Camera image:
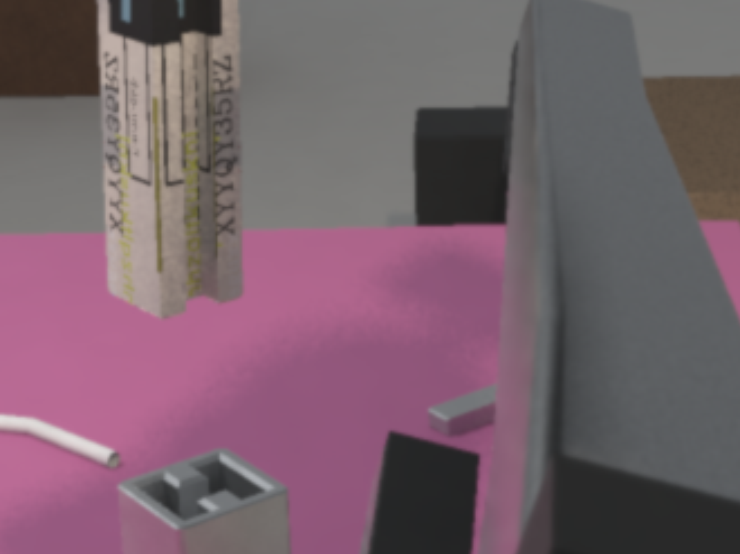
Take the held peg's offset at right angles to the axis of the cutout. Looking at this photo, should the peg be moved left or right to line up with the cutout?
It should be moved right.
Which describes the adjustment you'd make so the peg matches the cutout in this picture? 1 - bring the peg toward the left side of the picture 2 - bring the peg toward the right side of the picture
2
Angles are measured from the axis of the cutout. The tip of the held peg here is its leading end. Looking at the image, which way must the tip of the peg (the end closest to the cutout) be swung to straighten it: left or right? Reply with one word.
right
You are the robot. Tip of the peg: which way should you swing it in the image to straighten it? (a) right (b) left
a
